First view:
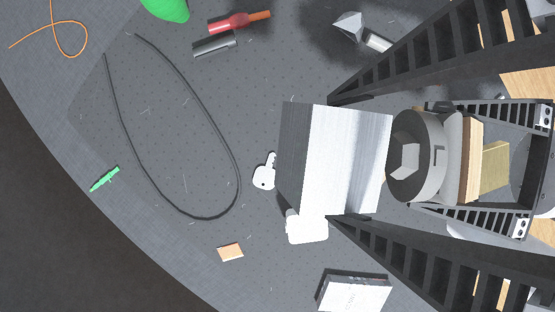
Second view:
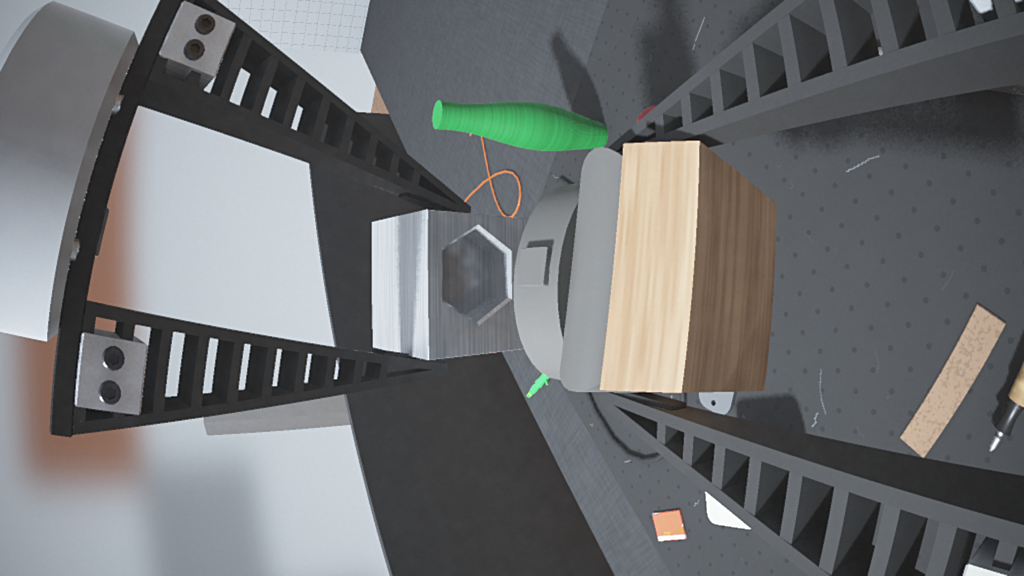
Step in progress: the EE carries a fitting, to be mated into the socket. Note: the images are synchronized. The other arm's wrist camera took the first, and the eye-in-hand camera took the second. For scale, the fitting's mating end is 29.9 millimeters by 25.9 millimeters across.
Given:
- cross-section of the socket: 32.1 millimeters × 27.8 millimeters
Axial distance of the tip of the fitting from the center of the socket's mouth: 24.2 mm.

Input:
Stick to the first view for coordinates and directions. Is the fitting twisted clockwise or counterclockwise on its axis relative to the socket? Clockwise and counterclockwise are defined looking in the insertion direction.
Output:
clockwise
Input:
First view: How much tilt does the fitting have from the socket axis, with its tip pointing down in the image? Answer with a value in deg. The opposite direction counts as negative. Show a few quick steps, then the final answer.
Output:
Tip at (391, 154)
50 mm back along its center line: (444, 158)
If it were straight, that would be at (444, 158)
The difference has a component of 0.0 px up in the image
At about 1.44 px/mm, that's 0.0 / 1.44 = 0.0 mm
Its back end leans asin(0.0 / 50) = 0° that way
=> 0
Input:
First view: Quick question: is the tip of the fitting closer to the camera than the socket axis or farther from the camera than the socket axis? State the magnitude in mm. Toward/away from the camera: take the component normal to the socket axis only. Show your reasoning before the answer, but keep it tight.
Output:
The first view: tip at (391, 154), socket at (364, 150)
The second view: tip at (542, 281), socket at (478, 275)
Let g be the gap along the axis, d the offset away from the first view's camera, and s the offset downward in the first view
s ≈ 1.2 mm
In the first view it looks 16.5 mm out along the axis: 0.83 g - 0.55 d = 16.5
In the second view it looks 19.7 mm out along the axis: 0.6 g + 0.78 d - 0.15 s = 19.7
Solving: g = 24.4 mm, d = 6.8 mm
=> farther, 6.8 mm
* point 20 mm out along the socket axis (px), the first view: (392, 152)
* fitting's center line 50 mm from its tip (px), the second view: (682, 281)
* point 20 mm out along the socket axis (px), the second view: (517, 274)
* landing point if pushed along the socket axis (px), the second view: (493, 281)
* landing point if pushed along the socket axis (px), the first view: (357, 152)
